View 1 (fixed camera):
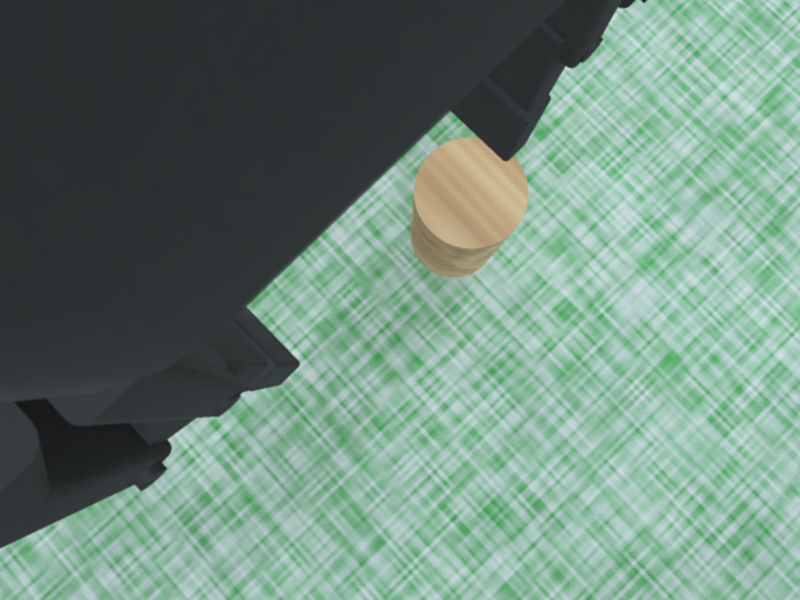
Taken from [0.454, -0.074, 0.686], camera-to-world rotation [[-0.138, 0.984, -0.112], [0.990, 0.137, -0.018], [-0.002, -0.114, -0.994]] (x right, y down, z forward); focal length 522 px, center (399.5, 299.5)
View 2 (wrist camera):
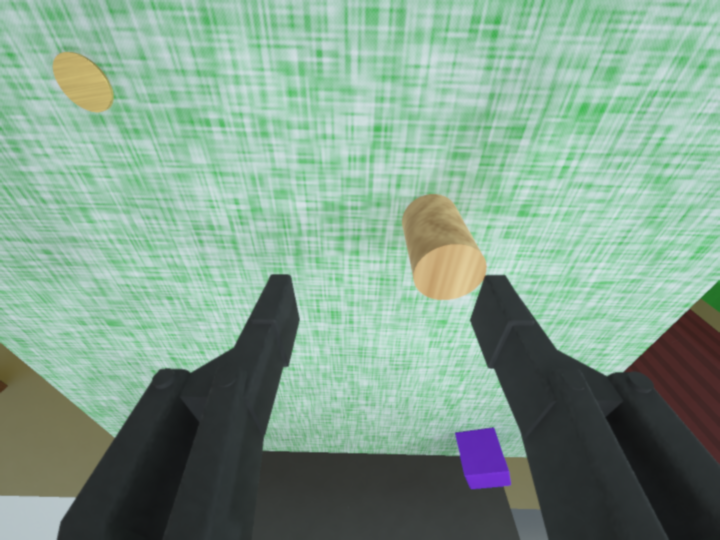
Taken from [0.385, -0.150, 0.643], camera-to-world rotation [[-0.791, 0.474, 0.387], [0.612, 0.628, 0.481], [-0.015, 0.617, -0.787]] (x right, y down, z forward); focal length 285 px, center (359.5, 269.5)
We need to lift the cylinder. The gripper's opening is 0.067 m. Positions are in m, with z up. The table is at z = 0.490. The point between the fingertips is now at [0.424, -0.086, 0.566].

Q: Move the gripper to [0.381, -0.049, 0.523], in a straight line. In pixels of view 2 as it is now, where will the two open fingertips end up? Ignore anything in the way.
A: [426, 243] and [561, 243]

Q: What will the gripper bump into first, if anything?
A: The cylinder

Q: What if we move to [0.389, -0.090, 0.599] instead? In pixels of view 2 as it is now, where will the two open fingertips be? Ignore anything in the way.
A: [362, 321] and [655, 322]

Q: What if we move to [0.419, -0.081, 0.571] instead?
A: [312, 310] and [499, 311]

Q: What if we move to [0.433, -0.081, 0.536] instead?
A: [301, 270] and [442, 270]

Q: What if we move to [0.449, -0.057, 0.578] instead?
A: [297, 382] and [456, 384]
